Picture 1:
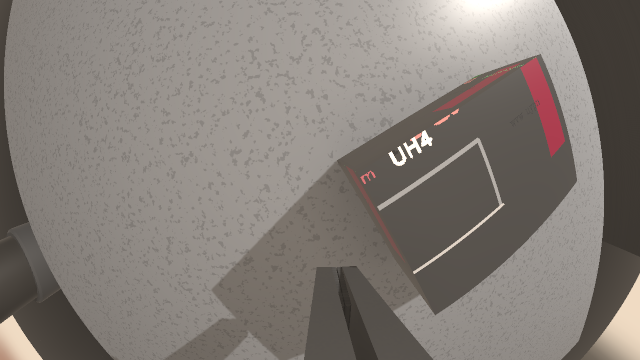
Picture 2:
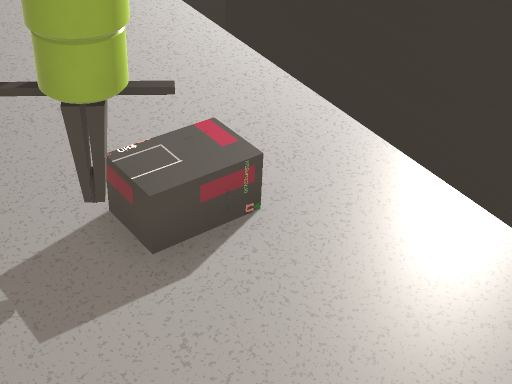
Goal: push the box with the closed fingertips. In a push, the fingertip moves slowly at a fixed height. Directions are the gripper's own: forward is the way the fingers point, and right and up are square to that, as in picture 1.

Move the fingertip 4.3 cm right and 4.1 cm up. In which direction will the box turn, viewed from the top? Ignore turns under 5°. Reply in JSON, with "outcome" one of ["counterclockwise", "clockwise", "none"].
{"outcome": "clockwise"}

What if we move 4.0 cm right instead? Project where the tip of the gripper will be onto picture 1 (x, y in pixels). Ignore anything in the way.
(429, 271)

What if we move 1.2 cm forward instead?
(332, 266)

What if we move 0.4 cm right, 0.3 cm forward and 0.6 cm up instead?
(346, 264)

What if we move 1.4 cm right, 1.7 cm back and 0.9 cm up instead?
(386, 281)

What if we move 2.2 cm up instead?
(336, 227)

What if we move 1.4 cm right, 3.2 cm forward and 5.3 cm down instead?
(350, 323)
